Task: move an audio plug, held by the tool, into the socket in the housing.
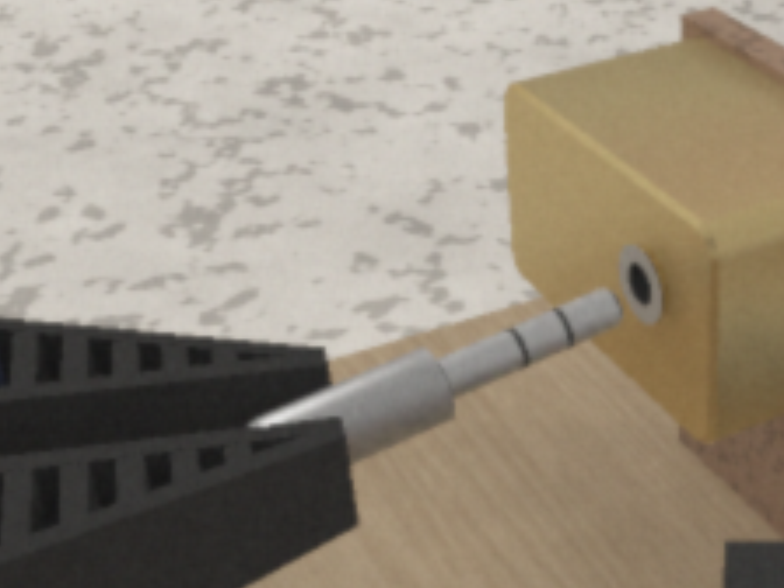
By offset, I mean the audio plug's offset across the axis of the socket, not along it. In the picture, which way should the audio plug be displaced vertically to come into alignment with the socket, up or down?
Up
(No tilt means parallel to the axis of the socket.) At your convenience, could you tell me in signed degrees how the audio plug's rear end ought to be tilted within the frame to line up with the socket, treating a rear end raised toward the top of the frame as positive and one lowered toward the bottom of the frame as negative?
+6°
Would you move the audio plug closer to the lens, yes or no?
No
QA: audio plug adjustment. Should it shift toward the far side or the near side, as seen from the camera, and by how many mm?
Far side, 3 mm
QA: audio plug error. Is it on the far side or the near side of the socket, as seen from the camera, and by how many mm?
Near side, 3 mm
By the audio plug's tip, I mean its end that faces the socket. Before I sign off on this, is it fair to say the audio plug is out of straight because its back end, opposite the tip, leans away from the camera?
Yes
